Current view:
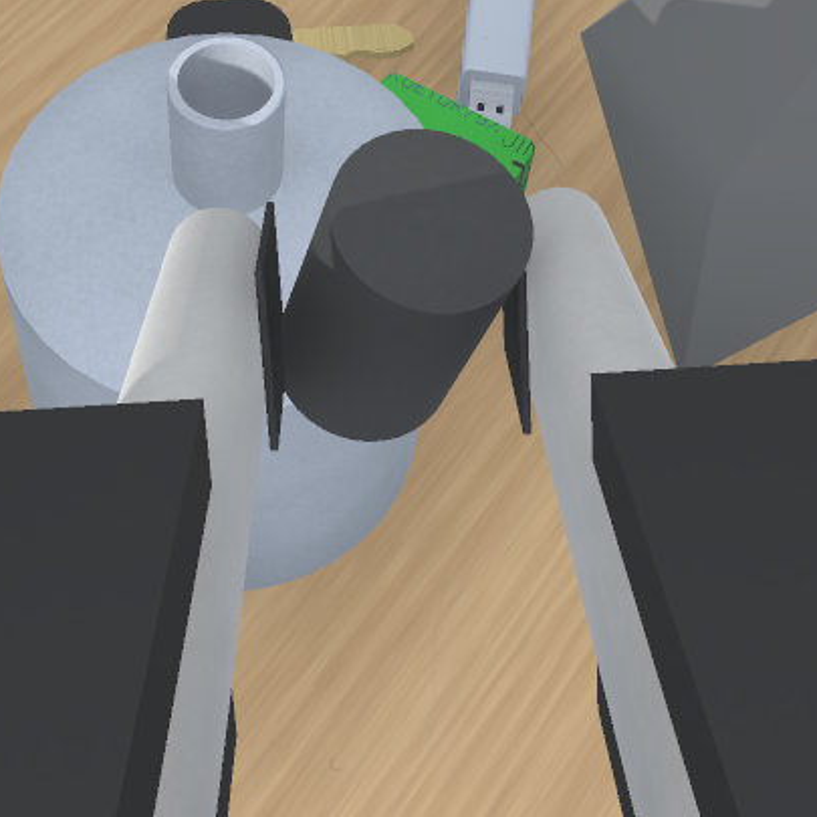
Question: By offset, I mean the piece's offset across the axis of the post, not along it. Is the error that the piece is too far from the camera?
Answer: No
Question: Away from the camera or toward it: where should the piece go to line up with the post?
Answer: Away from it
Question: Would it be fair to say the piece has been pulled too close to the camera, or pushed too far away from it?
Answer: pulled
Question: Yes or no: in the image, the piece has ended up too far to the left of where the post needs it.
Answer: No
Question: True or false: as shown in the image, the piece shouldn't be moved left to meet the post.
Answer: False
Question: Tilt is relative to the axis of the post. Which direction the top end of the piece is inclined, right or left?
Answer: It is inclined to the right.
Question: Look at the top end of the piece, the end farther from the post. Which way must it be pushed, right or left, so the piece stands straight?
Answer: Left
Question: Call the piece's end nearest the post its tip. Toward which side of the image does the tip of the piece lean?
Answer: Left
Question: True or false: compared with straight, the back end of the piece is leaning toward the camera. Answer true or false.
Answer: true
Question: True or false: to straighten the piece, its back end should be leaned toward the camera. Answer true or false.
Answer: false
